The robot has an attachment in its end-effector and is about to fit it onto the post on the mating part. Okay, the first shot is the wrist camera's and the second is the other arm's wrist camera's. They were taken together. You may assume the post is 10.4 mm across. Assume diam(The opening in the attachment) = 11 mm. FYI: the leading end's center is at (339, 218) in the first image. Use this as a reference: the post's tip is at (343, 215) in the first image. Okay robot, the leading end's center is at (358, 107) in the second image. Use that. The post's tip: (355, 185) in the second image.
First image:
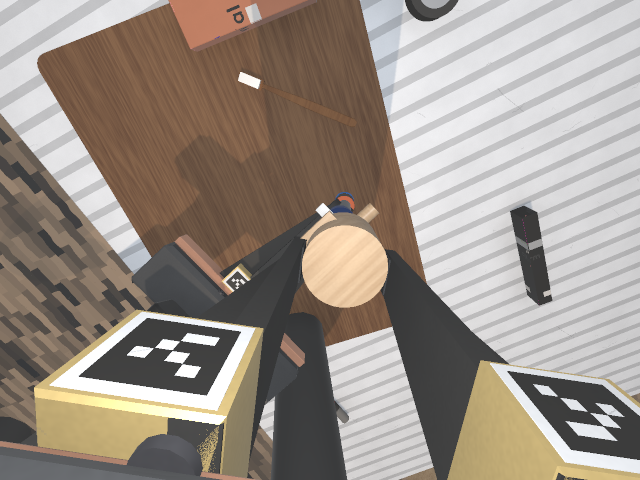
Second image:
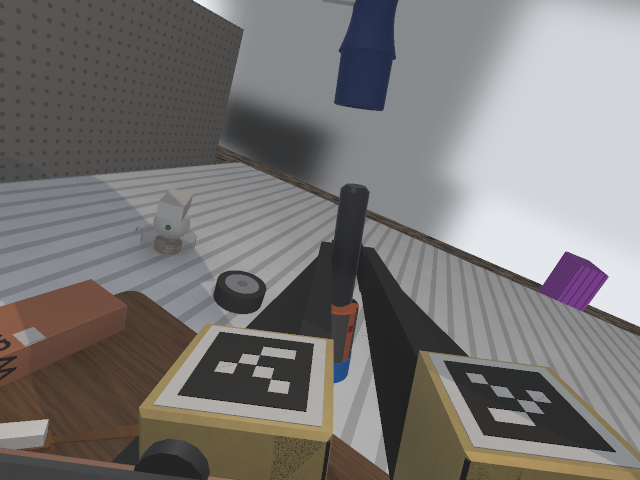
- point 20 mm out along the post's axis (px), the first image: (343, 220)
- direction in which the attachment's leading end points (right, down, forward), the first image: [0.04, -0.23, 0.97]
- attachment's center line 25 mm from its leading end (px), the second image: (372, 19)
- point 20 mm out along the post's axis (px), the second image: (364, 125)
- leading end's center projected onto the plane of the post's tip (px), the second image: (347, 184)
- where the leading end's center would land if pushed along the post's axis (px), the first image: (340, 212)
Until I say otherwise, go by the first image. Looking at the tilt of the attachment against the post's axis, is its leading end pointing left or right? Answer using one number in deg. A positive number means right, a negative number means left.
-2
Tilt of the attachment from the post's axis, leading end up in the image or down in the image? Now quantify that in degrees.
0°
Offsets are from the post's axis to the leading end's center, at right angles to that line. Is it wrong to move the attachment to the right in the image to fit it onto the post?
No
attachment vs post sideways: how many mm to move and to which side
1.8 mm, right
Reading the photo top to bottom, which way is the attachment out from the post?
Toward the top
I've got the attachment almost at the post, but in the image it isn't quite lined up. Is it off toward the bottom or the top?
top
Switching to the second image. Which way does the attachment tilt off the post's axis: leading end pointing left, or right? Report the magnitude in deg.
left, 1°
